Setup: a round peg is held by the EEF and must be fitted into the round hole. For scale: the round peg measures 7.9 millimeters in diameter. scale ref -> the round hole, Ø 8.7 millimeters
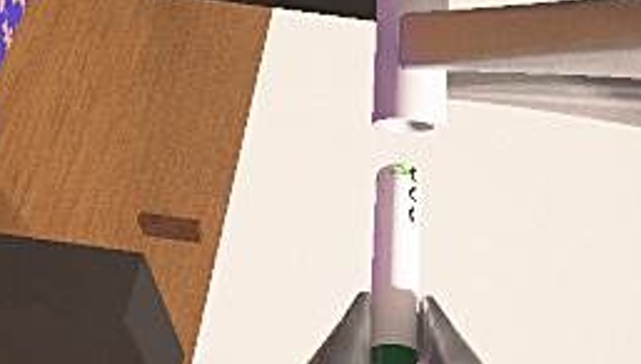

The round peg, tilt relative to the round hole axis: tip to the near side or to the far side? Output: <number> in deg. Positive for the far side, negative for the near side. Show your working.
If it were straight, the round peg would be seen about 80° from end-on
It's seen about 56° from end-on
Its tail end leans 80 - 56 = 24° to the near side, so its tip points to the far side
Answer: 24

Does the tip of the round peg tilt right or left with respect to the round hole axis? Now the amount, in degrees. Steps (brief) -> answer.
Tip at (398, 172)
30 mm back along its center line: (393, 326)
If it were straight, that would be at (391, 339)
The difference has a component of 1.6 px right
At about 5.86 px/mm, that's 1.6 / 5.86 = 0.3 mm
Its tail end leans asin(0.3 / 30) = 1° that way, so its tip points left
Answer: Left, 1 degree

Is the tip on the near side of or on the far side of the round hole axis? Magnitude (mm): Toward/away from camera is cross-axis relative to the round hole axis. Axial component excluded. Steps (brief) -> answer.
Tip at (398, 172), round hole at (408, 126)
Gap along the axis ≈ 8.2 mm
Pushed straight in, it lands at (400, 127)
Its miss has a component of 1.1 px to the far side
Scale that way ≈ 1.26 px/mm
Offset = 1.1 / 1.26 = 0.9 mm
Answer: Far side, 0.9 mm

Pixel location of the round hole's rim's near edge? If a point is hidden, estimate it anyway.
(408, 121)

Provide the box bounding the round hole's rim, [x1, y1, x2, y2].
[384, 121, 432, 132]

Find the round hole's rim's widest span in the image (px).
48 px

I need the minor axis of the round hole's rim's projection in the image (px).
11 px

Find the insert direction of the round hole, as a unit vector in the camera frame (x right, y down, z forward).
[0.04, -1.00, 0.04]

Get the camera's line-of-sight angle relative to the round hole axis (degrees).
77 degrees

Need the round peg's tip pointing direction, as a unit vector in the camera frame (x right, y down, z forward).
[0.05, -0.89, 0.45]
